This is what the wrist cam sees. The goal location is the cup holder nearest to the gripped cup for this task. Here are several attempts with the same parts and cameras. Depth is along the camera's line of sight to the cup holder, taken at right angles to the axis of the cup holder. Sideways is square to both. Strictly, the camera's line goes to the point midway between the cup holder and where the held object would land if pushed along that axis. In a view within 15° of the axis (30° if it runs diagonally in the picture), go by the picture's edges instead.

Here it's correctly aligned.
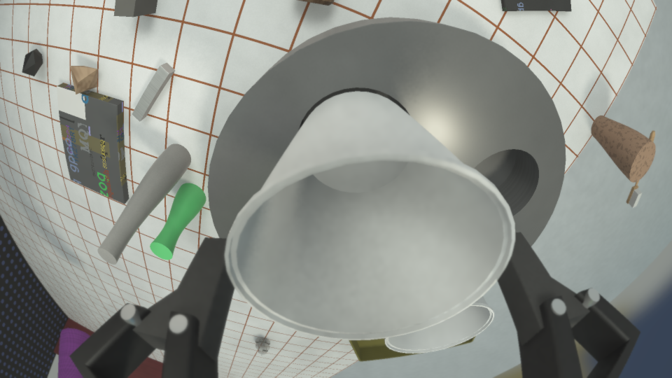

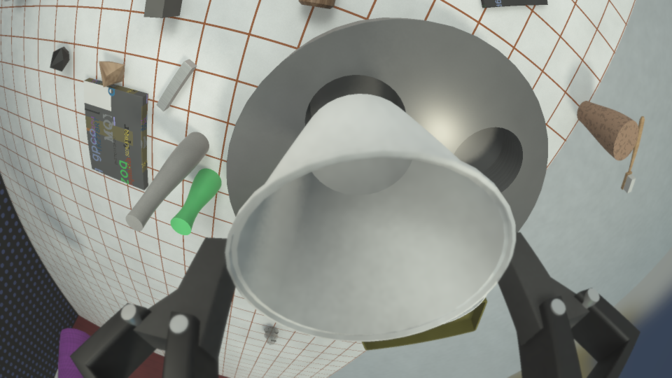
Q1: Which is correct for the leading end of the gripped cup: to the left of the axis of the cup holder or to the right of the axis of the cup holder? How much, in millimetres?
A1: Right, 0.2 mm
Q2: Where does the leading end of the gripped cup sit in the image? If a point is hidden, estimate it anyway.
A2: (359, 149)
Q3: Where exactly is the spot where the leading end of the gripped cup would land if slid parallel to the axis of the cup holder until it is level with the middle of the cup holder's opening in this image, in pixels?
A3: (357, 126)

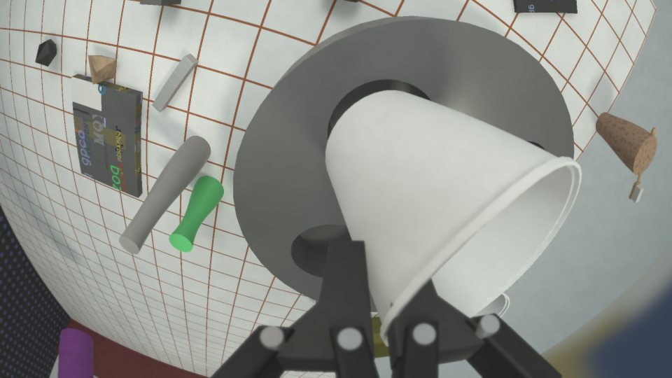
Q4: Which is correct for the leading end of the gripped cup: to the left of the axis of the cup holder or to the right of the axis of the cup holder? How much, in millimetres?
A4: Left, 3.3 mm
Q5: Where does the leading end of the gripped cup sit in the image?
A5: (381, 147)
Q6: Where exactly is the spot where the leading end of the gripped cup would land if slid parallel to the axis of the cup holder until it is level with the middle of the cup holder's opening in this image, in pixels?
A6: (378, 135)

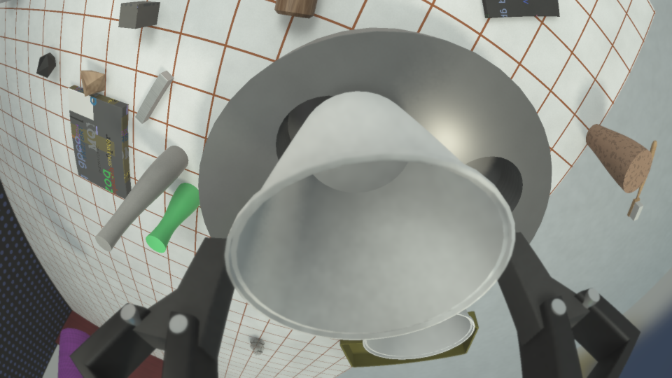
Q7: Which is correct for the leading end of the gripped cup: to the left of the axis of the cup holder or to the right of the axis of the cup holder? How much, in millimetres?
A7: Right, 12.0 mm
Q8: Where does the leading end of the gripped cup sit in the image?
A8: (357, 147)
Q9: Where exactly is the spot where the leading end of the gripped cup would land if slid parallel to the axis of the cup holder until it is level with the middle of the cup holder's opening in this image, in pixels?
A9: (357, 141)
